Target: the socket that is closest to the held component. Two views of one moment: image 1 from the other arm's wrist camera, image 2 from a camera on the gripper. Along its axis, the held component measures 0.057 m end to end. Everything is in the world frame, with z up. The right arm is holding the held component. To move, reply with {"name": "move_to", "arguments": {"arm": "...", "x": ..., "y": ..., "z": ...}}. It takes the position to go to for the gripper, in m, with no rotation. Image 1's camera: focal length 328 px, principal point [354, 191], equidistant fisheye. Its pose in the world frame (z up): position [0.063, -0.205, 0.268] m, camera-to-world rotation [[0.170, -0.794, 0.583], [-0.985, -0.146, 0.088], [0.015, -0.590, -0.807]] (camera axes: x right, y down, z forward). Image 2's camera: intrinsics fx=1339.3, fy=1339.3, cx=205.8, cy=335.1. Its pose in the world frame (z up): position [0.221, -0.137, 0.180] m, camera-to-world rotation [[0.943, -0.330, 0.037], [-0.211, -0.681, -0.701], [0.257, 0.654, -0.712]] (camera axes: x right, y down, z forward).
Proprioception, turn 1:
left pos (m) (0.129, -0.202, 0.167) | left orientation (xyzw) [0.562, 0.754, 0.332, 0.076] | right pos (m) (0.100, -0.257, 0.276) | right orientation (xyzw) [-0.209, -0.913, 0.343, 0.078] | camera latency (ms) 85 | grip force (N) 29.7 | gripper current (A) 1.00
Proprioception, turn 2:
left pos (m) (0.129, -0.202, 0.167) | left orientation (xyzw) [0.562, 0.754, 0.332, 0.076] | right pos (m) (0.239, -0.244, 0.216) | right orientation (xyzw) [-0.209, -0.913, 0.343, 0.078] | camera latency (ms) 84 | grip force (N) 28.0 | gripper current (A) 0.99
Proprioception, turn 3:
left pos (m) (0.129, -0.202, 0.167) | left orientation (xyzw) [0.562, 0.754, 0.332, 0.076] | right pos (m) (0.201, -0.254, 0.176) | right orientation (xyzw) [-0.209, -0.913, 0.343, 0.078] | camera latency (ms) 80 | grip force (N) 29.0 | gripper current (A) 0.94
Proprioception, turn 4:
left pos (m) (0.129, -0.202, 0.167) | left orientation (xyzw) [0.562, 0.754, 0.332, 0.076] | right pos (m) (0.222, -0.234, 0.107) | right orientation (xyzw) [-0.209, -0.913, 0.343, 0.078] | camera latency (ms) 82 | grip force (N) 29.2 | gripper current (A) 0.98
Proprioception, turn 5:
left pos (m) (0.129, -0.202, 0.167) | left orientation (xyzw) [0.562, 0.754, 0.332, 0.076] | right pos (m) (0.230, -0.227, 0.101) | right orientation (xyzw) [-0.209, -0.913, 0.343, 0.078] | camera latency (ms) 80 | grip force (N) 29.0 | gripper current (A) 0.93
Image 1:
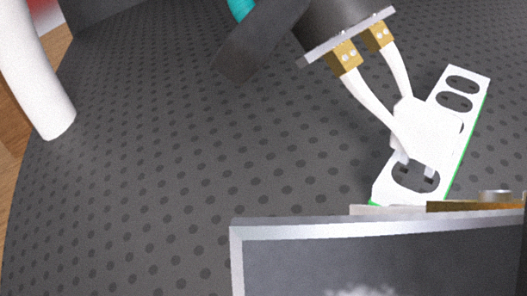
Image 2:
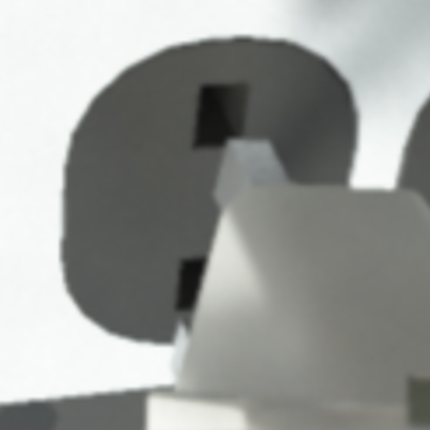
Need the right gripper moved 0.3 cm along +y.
{"name": "move_to", "arguments": {"arm": "right", "x": 0.230, "y": -0.224, "z": 0.101}}
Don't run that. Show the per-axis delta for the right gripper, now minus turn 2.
(-0.009, 0.017, -0.115)
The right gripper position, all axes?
(0.230, -0.227, 0.101)
